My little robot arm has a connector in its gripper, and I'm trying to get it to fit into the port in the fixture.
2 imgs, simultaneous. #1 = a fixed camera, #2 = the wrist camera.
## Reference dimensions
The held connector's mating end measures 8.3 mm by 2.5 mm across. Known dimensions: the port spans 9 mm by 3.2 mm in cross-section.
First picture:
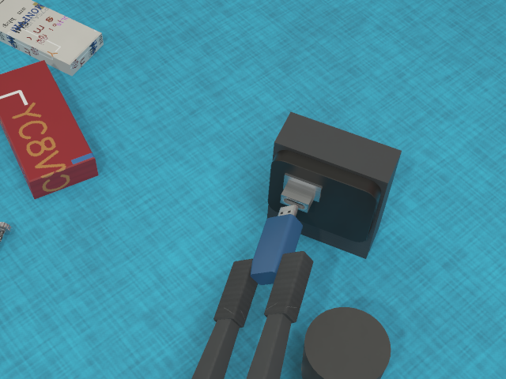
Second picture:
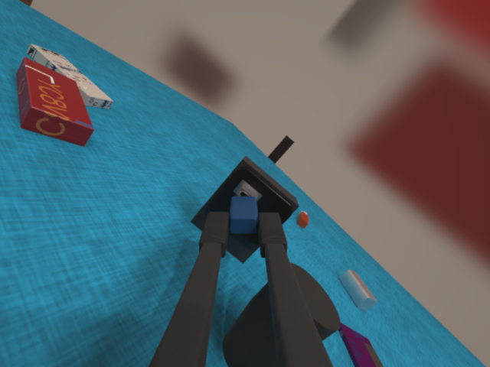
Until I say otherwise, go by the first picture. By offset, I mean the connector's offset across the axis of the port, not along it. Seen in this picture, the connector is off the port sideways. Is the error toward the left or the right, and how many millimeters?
Toward the left, 1 mm

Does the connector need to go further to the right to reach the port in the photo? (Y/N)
Y

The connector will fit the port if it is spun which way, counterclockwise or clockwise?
clockwise

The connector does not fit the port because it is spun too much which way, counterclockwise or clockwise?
counterclockwise

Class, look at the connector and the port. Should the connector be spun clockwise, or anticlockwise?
clockwise

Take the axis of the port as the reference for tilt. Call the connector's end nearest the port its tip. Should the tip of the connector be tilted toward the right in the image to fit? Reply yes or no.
yes

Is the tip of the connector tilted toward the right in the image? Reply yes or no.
no

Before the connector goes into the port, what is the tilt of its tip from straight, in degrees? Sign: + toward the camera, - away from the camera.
-2°

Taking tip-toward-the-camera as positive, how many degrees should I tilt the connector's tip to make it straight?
2 degrees

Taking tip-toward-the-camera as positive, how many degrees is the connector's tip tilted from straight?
-2 degrees
